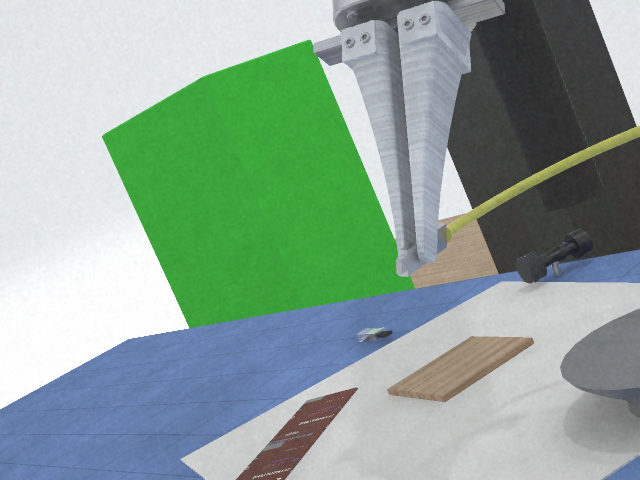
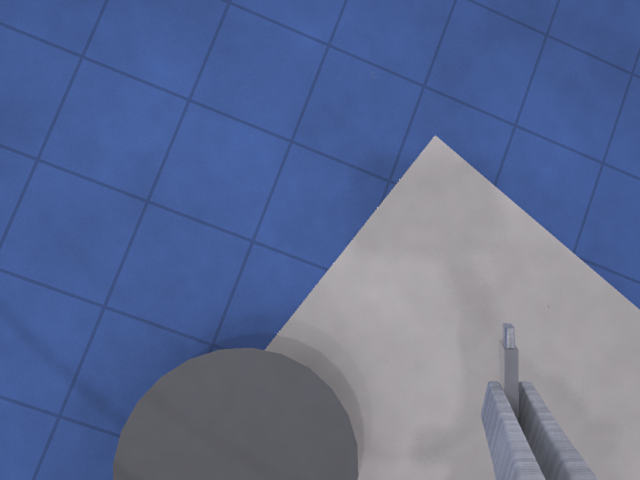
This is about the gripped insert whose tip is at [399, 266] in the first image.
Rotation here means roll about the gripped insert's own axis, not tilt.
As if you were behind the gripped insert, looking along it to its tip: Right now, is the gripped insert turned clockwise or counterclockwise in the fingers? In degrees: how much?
counterclockwise, 13.0°
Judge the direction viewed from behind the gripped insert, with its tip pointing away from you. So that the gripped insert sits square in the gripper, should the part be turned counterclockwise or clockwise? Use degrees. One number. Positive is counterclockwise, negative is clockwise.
-13.0
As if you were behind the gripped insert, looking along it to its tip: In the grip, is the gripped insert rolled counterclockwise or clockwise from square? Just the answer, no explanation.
counterclockwise
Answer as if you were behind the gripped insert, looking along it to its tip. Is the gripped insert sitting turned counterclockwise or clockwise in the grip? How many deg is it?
counterclockwise, 13.0°
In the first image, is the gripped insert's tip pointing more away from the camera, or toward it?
toward
